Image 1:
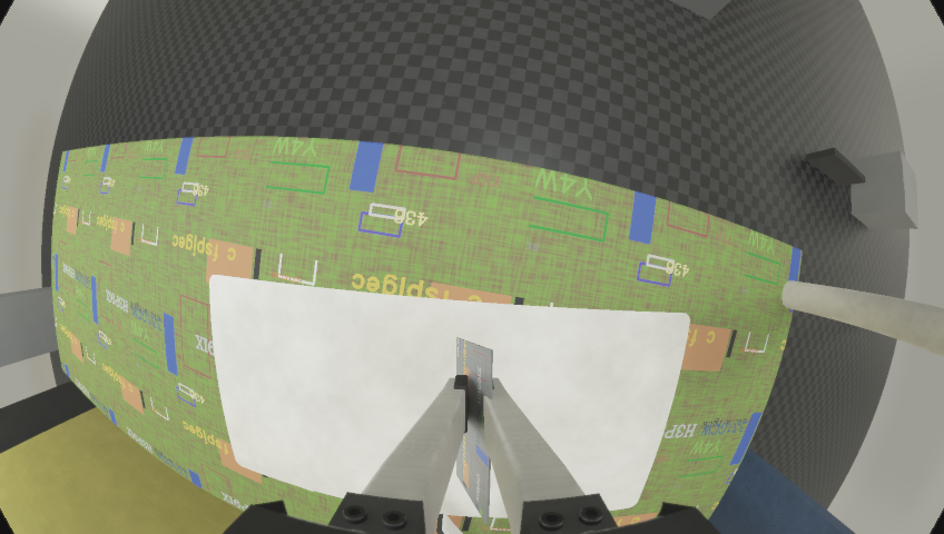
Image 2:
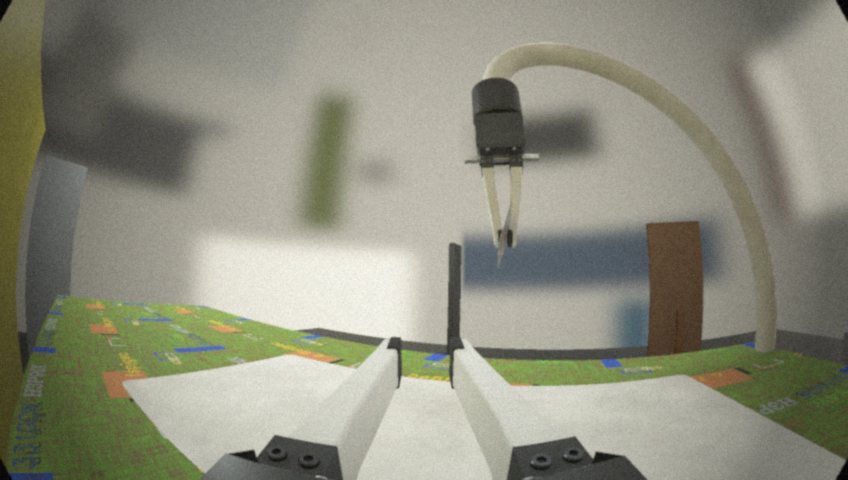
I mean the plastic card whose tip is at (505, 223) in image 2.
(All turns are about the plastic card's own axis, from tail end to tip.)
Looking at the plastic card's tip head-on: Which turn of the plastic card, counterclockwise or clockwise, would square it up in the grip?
Counterclockwise

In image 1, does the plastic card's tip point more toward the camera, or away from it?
Away
